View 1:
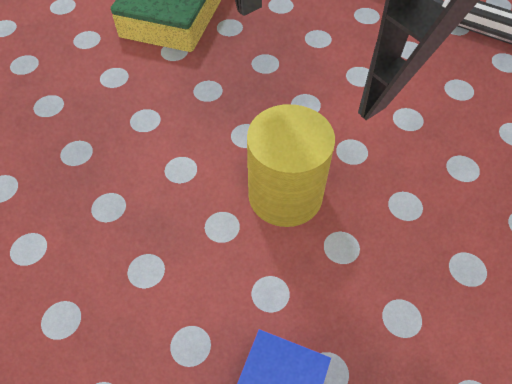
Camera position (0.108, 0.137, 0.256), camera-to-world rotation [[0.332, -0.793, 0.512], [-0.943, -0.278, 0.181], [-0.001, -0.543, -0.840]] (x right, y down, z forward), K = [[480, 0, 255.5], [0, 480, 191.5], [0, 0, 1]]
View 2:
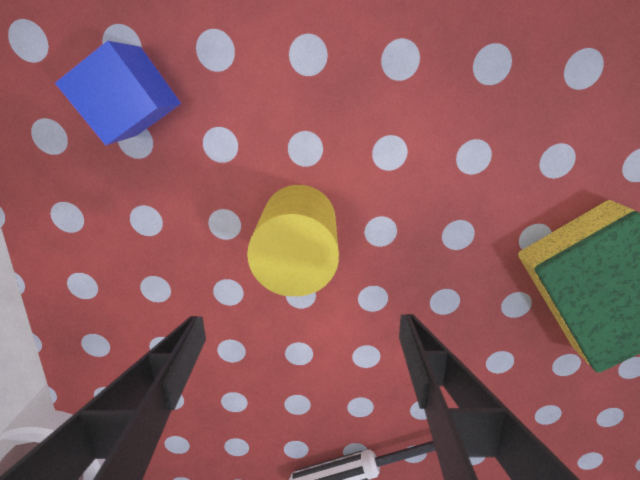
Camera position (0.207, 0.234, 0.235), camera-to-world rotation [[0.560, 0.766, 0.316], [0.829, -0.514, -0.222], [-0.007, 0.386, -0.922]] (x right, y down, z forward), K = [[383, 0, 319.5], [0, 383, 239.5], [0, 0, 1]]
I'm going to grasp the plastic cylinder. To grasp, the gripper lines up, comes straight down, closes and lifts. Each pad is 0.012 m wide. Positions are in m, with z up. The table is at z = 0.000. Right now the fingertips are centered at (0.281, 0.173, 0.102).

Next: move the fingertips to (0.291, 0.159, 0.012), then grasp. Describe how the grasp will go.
It slips out as the fingers close.

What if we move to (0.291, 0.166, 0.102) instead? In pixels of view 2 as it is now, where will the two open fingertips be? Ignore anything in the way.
(206, 352) and (395, 350)

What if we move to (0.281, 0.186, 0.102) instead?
(229, 312) and (427, 311)
